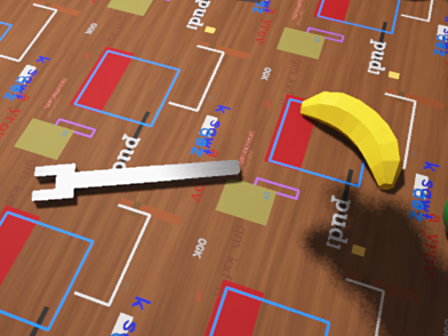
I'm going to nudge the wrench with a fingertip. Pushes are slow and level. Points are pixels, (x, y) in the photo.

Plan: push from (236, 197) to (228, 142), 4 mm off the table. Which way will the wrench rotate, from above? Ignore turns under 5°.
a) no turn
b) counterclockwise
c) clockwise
b
